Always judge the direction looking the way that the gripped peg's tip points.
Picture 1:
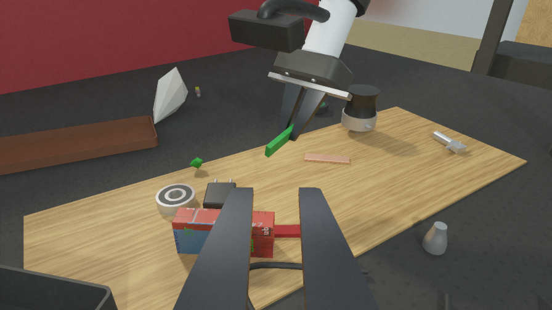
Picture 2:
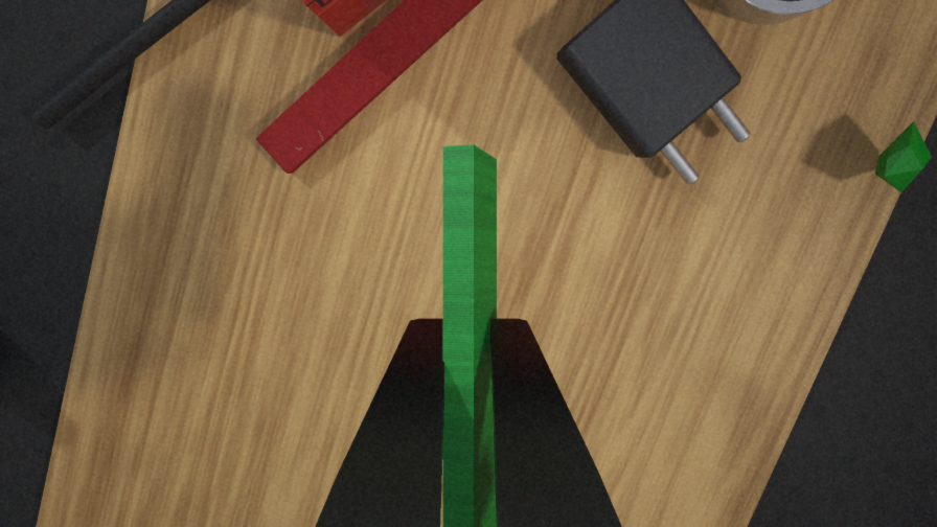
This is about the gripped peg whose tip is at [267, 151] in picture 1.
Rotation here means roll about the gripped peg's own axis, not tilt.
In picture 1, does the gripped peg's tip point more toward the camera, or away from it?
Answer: Toward
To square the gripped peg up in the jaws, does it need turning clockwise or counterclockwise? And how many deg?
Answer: Clockwise, 18°
